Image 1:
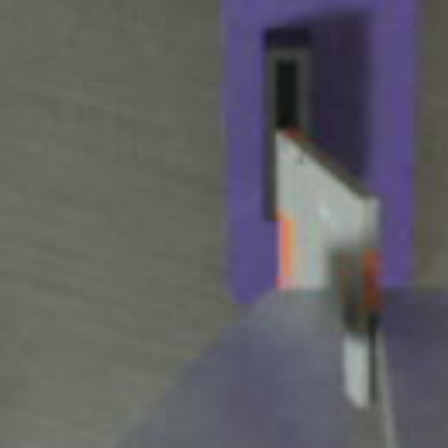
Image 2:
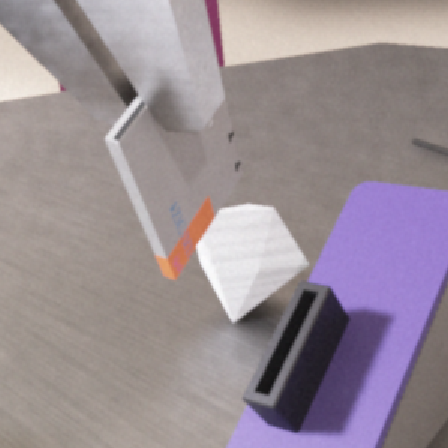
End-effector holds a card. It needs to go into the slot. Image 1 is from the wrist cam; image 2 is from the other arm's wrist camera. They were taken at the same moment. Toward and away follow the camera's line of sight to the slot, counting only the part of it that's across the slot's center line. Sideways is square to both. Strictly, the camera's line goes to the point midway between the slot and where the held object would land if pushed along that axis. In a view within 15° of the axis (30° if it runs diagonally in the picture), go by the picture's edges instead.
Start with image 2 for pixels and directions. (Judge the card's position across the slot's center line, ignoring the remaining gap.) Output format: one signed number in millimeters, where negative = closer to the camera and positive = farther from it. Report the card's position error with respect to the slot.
0.8

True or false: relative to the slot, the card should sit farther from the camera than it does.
False

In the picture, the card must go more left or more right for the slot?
More left

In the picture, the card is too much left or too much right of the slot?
Too much right

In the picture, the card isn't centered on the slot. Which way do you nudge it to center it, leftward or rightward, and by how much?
Leftward, 1.2 mm

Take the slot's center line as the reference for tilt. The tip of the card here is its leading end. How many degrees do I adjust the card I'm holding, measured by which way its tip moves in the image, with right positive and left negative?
12°

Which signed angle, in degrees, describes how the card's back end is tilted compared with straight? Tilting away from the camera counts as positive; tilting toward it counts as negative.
-11°

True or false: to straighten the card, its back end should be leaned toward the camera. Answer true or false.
false

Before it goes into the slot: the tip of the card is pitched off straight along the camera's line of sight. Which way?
Away from the lens
